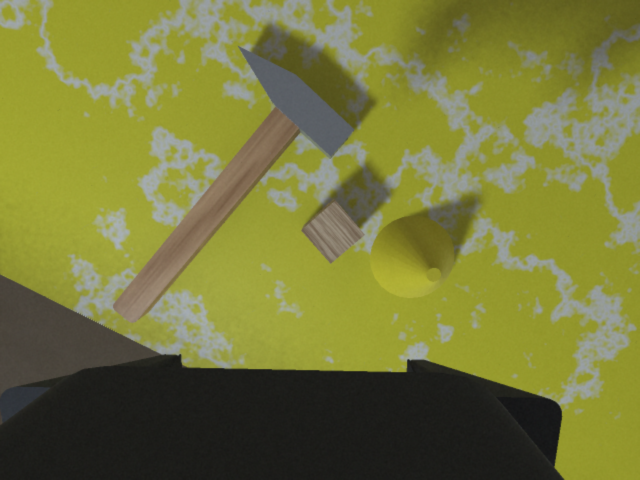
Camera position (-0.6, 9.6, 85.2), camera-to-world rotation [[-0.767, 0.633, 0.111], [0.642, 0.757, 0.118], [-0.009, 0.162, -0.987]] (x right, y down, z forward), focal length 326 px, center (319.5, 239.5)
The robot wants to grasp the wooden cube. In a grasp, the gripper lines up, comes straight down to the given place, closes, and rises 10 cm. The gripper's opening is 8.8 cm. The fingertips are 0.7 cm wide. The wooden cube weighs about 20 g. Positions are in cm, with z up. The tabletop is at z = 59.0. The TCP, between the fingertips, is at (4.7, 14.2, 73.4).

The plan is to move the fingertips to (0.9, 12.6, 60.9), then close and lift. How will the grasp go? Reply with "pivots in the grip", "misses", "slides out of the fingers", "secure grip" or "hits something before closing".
secure grip
